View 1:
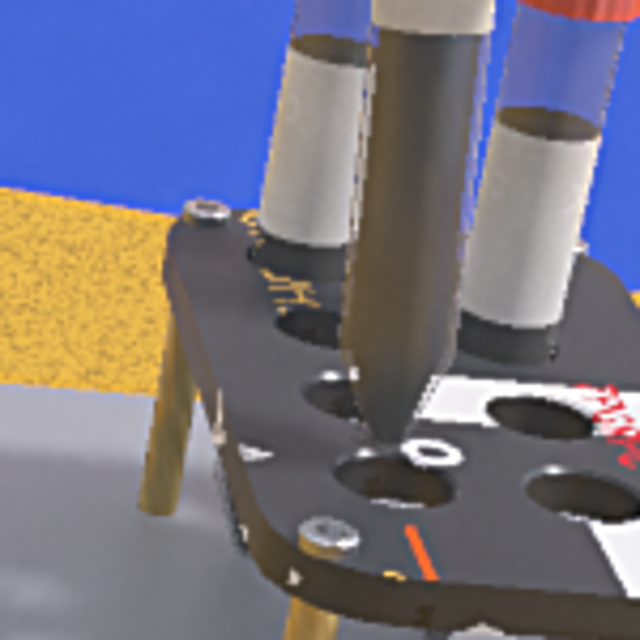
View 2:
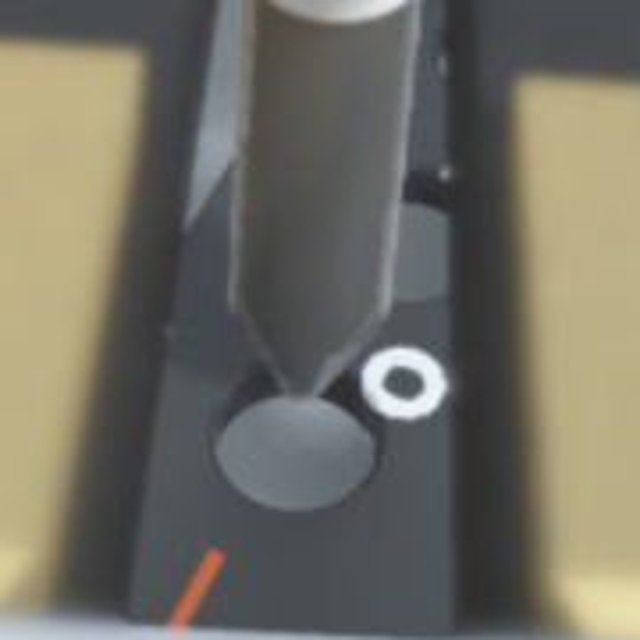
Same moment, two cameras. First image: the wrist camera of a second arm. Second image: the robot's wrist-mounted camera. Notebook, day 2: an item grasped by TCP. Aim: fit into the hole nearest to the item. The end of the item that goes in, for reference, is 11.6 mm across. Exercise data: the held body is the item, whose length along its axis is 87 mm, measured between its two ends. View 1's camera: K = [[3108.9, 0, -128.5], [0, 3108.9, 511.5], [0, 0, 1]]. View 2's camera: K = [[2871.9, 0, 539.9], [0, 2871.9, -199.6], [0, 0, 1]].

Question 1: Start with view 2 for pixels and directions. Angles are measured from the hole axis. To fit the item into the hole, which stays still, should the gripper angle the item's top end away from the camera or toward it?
Angle the top end 8 degrees toward the camera.
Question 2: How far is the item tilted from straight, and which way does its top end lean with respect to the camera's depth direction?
8 degrees, top end away from the camera
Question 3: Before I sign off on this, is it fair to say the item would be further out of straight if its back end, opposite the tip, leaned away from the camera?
Yes
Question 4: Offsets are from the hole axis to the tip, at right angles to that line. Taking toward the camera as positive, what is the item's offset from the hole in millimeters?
-3 mm
